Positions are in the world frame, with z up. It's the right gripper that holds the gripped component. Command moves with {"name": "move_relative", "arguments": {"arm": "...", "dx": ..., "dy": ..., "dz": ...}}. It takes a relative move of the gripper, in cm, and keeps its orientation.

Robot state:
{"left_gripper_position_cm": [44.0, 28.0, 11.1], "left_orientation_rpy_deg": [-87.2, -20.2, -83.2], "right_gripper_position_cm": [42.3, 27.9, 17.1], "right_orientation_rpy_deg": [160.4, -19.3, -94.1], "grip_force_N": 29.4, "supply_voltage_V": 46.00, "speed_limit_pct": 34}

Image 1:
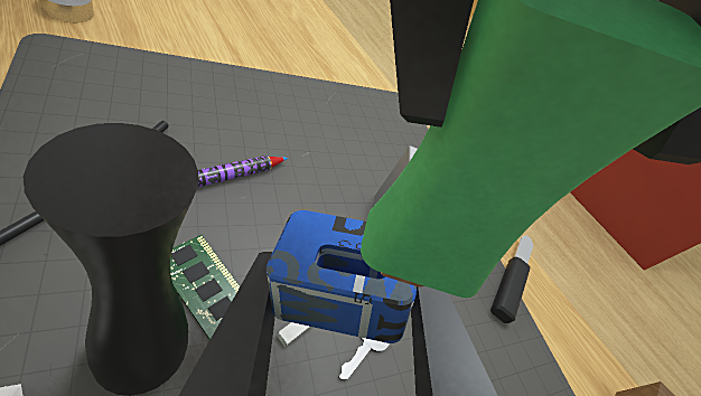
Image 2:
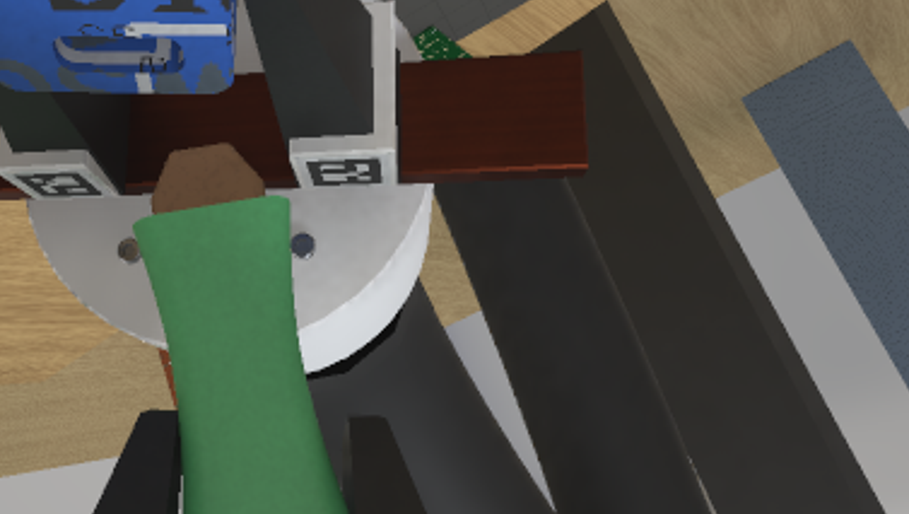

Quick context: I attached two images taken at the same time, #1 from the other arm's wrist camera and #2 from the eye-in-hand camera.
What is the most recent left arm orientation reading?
[-87.2, -20.2, -83.2]
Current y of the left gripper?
28.0
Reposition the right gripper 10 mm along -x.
{"name": "move_relative", "arguments": {"arm": "right", "dx": -1.0, "dy": 0.0, "dz": 0.0}}
